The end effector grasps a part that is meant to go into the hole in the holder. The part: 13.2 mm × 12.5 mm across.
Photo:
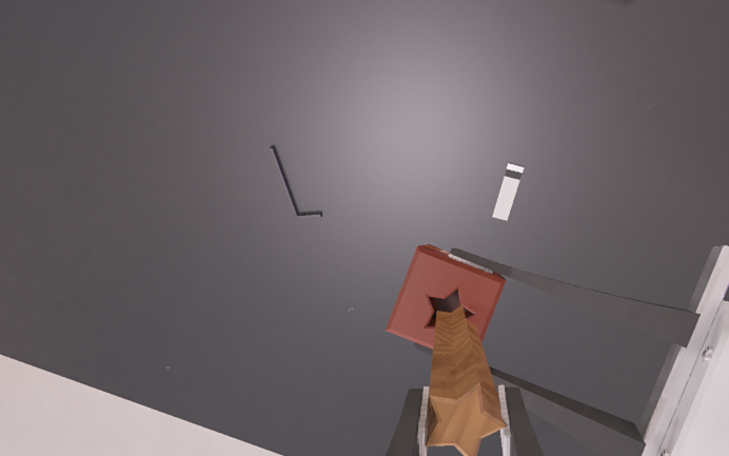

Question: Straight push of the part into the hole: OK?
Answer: No. Swing the part's rear end 2° left, pivoting on its tip. Shift the part 2.1 mm left and 2.4 mm up in the image. Then guide it straight in.
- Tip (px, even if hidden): [454, 324]
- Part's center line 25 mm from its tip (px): [455, 339]
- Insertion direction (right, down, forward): [0.02, -0.06, 1.00]
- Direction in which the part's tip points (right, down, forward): [-0.02, -0.08, 1.00]
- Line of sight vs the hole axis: 7°
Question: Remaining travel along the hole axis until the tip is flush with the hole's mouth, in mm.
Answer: Hard to tell when looking along the axis: roughly 0 to 17 mm. A look from the side would help.
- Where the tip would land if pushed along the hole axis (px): [454, 320]
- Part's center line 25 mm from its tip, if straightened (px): [451, 337]
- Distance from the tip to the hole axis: 3.2 mm
